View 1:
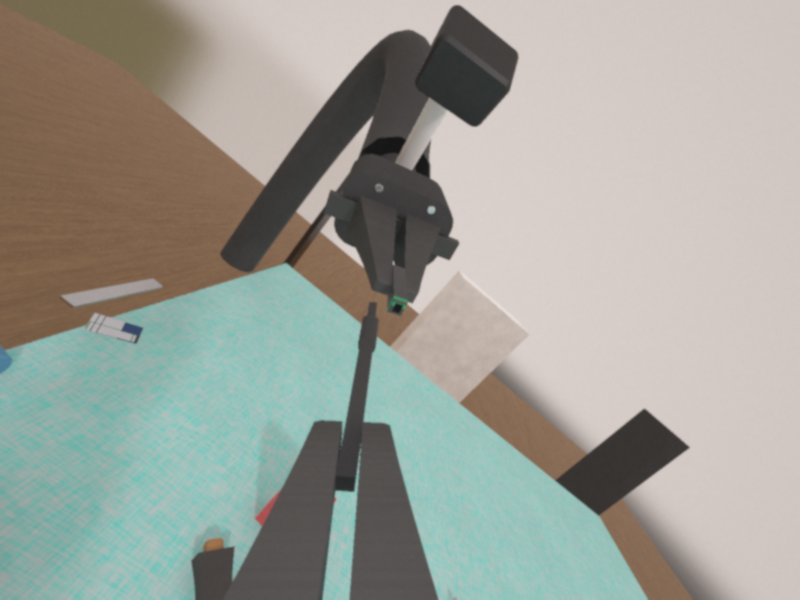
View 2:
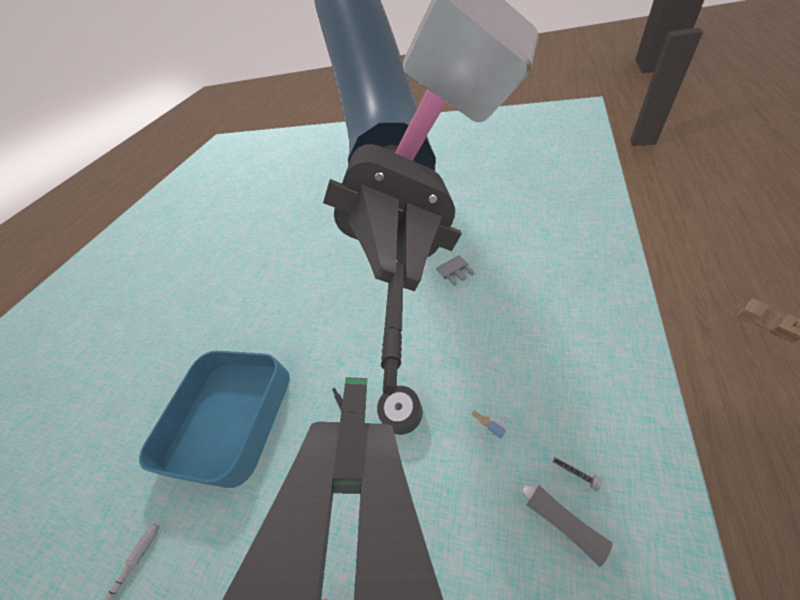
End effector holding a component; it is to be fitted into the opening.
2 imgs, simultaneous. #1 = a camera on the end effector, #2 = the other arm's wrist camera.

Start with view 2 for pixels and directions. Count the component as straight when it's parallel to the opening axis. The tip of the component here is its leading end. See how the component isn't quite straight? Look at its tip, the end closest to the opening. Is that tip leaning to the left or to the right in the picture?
Left
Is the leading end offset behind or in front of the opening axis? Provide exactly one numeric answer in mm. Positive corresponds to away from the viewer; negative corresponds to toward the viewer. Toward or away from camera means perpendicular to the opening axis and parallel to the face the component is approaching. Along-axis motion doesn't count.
2.7
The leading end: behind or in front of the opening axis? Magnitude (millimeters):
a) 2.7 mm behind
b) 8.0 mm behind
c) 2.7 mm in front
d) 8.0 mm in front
a
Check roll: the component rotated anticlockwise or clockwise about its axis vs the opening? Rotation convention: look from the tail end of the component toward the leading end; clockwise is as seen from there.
Anticlockwise
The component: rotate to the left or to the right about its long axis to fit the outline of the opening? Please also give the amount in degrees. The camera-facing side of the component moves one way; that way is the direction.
Left, 16.3 degrees
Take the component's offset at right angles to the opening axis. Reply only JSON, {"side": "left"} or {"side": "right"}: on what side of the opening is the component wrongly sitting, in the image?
{"side": "right"}
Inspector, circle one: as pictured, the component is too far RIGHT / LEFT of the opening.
Right
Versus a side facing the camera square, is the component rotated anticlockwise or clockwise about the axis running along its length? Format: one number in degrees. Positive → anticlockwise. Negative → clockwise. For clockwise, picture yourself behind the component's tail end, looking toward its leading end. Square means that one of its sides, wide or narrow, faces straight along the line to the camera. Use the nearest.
19.6
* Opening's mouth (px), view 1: (397,308)
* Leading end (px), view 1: (372,305)
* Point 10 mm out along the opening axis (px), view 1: (397,324)
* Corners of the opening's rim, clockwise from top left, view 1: (395,302), (403,305), (399,313), (391,311)
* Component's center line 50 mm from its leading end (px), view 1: (356,411)
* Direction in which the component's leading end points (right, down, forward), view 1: [0.02, -0.58, 0.82]
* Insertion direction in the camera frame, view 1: [-0.03, -0.60, 0.80]
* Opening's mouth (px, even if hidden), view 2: (356,384)
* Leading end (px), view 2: (389,390)
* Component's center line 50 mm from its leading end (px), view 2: (394,293)
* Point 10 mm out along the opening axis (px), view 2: (358,359)
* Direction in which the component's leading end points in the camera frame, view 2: [-0.02, 0.59, -0.81]
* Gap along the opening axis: 0.3 mm
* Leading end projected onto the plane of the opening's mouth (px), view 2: (389,391)
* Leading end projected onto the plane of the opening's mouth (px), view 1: (373,305)
